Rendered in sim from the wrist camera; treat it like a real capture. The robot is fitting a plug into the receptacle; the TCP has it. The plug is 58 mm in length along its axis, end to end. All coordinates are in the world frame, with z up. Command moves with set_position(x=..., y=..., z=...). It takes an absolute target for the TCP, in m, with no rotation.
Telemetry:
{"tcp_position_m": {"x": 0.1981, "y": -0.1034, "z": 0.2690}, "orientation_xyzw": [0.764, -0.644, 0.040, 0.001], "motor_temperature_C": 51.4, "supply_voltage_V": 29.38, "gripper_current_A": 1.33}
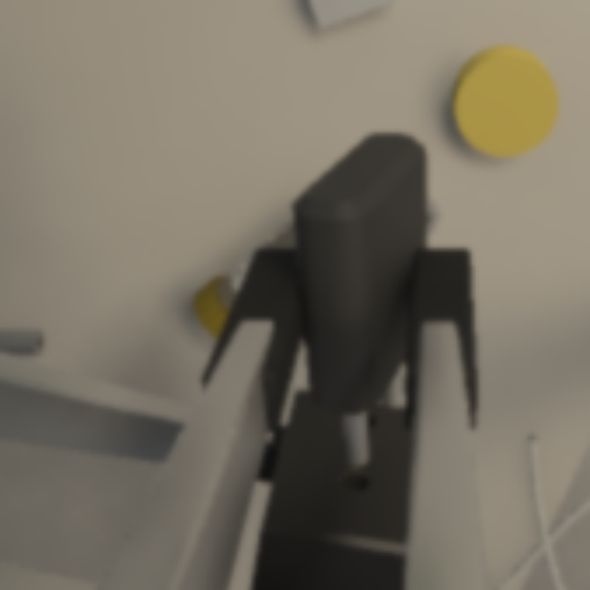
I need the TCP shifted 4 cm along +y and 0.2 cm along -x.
set_position(x=0.1961, y=-0.0634, z=0.2690)

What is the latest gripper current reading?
1.33 A
